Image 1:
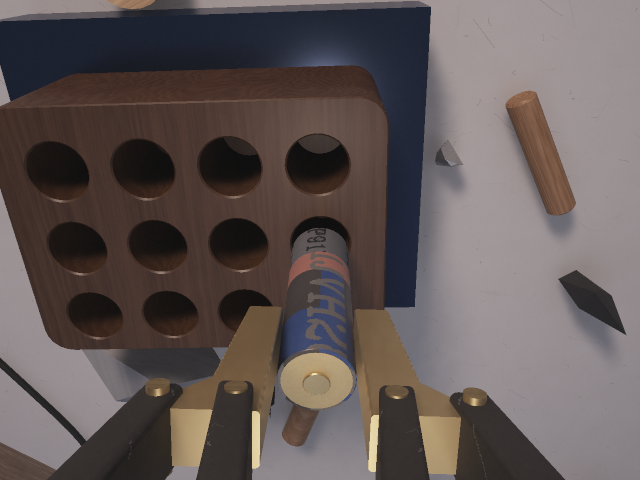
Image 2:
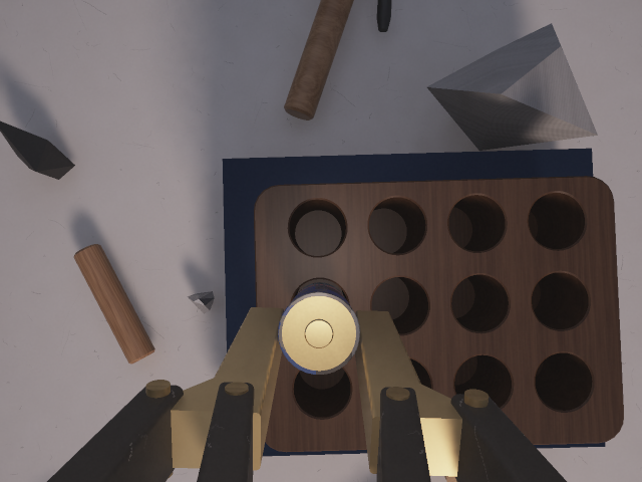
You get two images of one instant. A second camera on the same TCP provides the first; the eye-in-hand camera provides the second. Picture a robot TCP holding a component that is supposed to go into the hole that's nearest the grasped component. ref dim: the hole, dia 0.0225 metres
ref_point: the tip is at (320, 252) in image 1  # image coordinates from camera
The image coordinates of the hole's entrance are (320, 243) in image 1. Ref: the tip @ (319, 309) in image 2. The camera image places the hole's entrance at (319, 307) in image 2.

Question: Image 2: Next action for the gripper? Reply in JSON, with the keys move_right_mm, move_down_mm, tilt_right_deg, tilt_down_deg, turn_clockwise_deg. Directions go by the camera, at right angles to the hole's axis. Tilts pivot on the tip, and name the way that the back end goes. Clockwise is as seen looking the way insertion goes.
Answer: {"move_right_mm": 0.0, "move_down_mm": -0.2, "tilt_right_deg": 0, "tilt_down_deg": 0, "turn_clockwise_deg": 0}
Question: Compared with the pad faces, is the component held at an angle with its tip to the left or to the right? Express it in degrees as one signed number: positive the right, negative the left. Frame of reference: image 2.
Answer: 0
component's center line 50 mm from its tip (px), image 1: (317, 334)
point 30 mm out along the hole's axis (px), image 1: (319, 285)
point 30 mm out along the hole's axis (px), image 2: (319, 315)
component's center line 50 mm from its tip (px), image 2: (319, 324)
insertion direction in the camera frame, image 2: [0.00, 0.03, 1.00]
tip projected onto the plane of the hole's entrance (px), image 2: (319, 308)
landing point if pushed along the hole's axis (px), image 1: (320, 243)
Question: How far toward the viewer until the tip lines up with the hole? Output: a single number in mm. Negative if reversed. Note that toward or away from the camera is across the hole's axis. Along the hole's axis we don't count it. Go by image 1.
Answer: -0.2
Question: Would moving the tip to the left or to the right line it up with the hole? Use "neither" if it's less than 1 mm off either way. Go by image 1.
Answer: neither
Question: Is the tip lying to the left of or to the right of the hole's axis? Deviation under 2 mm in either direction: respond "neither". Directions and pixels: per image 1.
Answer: neither
